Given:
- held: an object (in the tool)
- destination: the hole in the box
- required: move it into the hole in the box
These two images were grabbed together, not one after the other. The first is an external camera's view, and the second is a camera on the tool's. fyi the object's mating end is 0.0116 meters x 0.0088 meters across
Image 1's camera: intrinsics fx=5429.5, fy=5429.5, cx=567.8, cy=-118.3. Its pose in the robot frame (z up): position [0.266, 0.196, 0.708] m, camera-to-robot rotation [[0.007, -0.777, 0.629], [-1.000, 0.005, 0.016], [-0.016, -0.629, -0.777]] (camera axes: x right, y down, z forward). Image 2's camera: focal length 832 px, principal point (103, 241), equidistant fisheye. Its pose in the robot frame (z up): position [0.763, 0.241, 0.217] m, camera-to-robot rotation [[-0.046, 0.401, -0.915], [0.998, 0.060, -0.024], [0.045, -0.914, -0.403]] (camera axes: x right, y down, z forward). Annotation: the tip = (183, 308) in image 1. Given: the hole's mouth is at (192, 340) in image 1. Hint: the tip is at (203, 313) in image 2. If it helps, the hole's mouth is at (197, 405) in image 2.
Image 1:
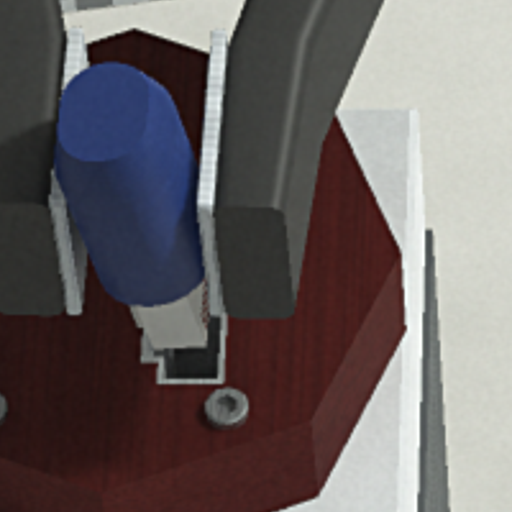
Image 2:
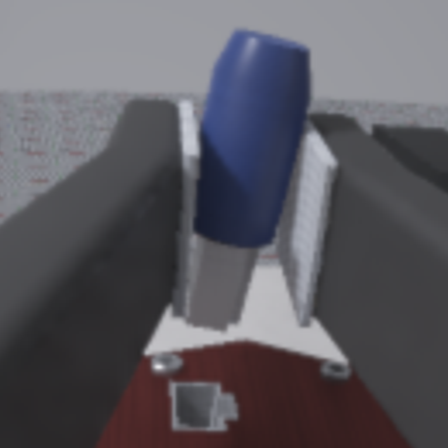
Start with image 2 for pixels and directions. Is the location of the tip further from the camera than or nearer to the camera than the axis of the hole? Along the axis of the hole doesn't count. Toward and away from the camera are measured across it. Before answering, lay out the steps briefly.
Image 2: tip at (203, 313), hole at (197, 405)
Image 1: tip at (183, 308), hole at (192, 340)
Let g be the gap along the axis, d the offset away from image 2's camera, and s the offset to the right in image 2
s ≈ -0.7 mm
In image 2 it looks 14.7 mm out along the axis: 0.82 g + 0.57 d = 14.7
In image 1 it looks 4.0 mm out along the axis: 0.57 g - 0.79 d + 0.22 s = 4.0
Solving: g = 14.4 mm, d = 5.1 mm
Answer: further

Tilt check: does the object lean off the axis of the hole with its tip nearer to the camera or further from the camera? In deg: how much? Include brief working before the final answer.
If it were straight, the object would be seen about 62° from end-on
It's seen about 66° from end-on
Its back end leans 66 - 62 = 4° further from the camera, so its tip points nearer to the camera
Answer: 4° nearer
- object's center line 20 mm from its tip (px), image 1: (148, 222)
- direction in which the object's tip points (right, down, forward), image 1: [0.15, 0.58, 0.80]
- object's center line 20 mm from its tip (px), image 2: (233, 195)
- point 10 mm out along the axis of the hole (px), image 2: (203, 353)
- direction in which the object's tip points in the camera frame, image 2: [-0.19, 0.92, 0.35]
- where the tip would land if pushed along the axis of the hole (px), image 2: (195, 388)
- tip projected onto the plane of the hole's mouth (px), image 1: (191, 373)

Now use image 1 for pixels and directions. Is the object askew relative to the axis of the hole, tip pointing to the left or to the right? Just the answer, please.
right

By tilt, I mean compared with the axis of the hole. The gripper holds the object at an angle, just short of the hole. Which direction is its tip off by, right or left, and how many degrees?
Right, 8 degrees
